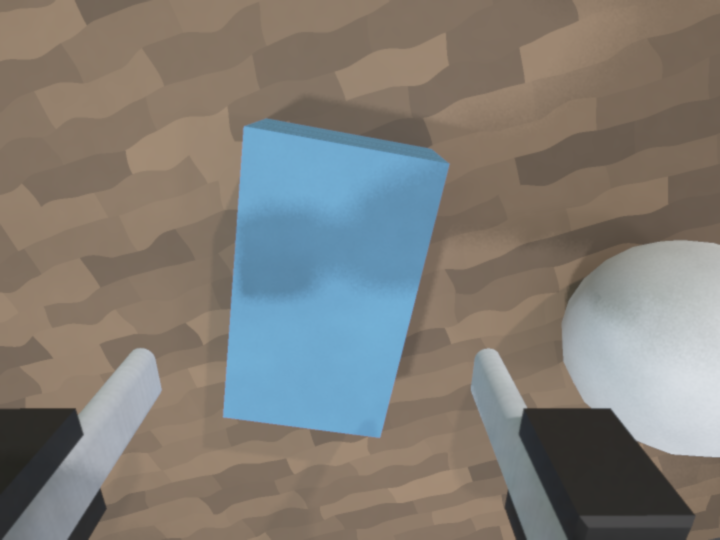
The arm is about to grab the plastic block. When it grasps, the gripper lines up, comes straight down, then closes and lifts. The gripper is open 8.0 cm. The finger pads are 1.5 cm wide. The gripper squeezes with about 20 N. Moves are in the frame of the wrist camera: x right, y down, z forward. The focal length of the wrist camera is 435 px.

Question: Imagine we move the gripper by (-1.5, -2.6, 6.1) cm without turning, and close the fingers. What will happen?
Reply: A finger hits the plastic block on the way in.

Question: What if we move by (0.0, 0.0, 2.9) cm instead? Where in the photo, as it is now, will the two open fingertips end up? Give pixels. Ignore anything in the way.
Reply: (201, 349) and (448, 350)
